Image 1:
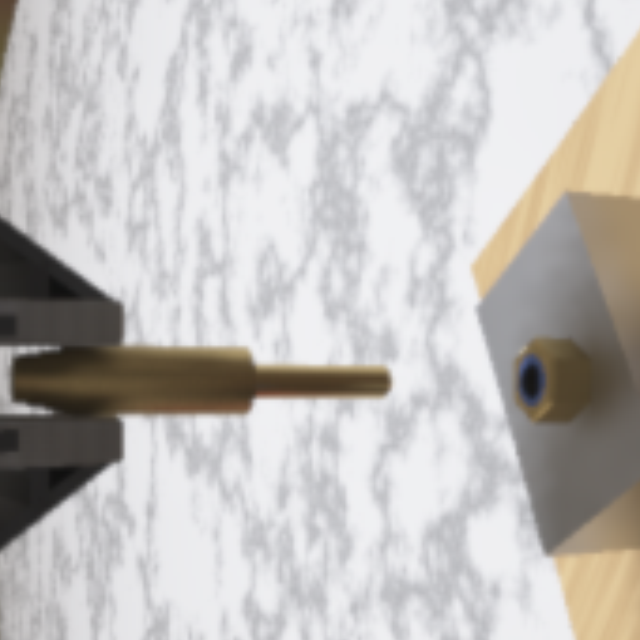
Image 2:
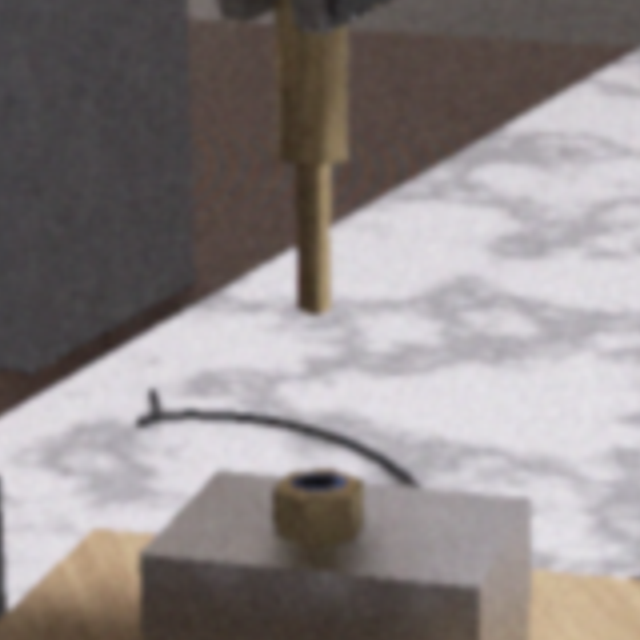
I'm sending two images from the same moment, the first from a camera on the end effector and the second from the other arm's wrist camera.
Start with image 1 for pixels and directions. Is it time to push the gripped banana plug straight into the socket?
Yes. It's lined up and straight, so push it straight in.
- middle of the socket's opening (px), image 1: (531, 380)
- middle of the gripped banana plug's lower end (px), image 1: (388, 381)
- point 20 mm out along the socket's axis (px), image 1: (390, 380)
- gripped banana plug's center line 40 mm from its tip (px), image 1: (54, 379)
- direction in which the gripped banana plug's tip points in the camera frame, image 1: [0.96, 0.02, 0.29]
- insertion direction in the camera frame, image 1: [0.96, 0.02, 0.29]
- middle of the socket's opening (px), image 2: (318, 481)
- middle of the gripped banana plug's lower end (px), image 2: (314, 312)
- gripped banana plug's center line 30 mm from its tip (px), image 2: (310, 50)
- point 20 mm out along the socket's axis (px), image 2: (315, 315)
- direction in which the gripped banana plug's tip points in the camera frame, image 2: [0.02, 0.97, 0.25]
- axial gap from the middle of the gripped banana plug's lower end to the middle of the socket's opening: 20.4 mm
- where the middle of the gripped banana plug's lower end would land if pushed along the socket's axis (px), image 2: (317, 481)
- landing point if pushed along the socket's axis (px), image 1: (531, 381)
